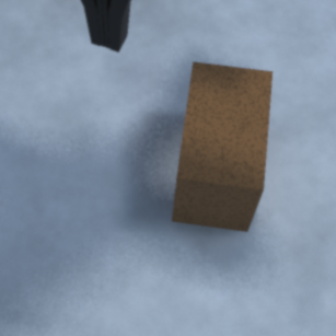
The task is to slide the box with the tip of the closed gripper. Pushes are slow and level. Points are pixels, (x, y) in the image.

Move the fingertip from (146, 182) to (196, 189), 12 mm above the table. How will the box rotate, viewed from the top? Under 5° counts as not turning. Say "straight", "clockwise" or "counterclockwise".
counterclockwise
